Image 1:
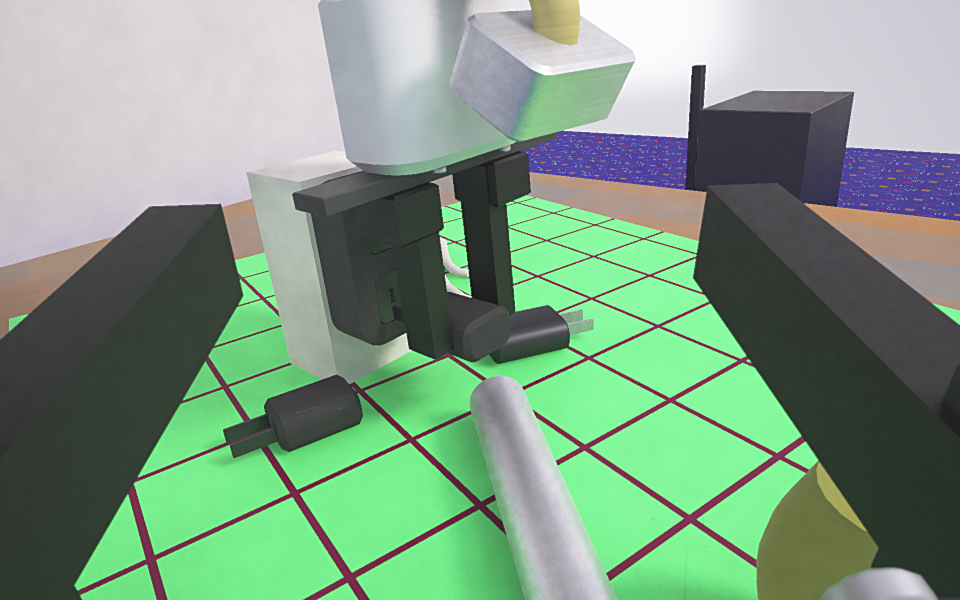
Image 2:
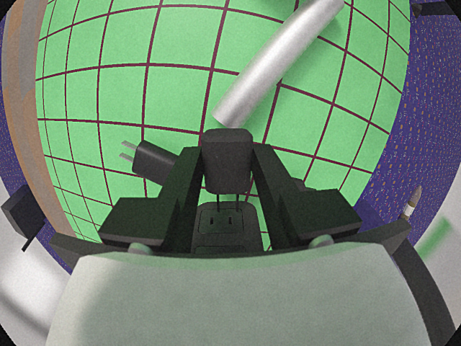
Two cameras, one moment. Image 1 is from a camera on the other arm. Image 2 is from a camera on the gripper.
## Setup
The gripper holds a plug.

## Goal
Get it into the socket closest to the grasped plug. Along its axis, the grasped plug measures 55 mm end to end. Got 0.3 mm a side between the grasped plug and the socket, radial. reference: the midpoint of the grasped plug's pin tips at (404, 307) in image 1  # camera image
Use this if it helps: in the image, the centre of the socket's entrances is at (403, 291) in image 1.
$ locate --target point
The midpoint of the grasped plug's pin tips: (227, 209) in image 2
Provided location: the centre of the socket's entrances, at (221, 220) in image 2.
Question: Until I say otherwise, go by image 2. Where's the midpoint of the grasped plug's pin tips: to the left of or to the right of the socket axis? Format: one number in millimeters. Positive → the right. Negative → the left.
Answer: +5.2
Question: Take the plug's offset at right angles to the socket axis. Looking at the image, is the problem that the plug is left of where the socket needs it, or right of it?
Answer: It's right of it.
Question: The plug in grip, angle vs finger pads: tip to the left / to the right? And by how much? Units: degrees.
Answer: 1 deg left
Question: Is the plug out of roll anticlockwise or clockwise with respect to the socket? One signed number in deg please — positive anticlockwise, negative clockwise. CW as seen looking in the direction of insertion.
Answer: +1
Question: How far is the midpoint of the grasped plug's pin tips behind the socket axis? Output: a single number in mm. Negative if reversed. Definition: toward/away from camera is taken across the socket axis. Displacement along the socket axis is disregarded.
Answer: +4.4
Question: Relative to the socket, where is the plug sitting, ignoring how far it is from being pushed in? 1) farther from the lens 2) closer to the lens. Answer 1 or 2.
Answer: 1
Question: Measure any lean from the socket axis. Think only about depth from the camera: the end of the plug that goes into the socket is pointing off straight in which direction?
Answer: Away from the camera
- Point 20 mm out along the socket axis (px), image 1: (432, 300)
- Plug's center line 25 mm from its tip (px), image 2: (227, 179)
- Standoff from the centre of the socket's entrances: 5.9 mm
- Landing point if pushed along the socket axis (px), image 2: (228, 215)
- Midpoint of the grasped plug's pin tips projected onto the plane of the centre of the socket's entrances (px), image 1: (396, 304)
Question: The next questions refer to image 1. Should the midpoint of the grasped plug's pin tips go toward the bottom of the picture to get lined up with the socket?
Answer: No
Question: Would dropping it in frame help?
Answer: No
